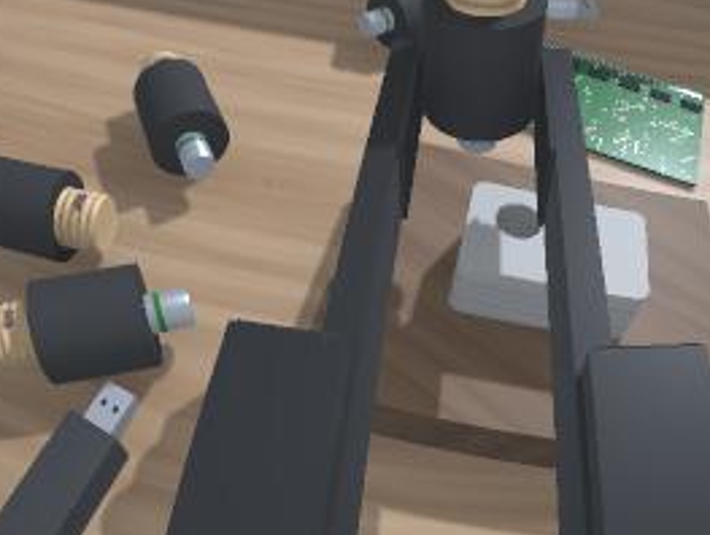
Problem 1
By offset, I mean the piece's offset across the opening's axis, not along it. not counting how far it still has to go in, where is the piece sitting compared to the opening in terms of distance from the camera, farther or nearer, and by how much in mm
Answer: farther, 11 mm
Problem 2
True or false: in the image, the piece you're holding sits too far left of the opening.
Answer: True
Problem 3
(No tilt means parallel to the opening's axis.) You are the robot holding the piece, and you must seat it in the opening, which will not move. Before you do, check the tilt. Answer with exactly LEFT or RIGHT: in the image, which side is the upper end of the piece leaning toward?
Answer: LEFT
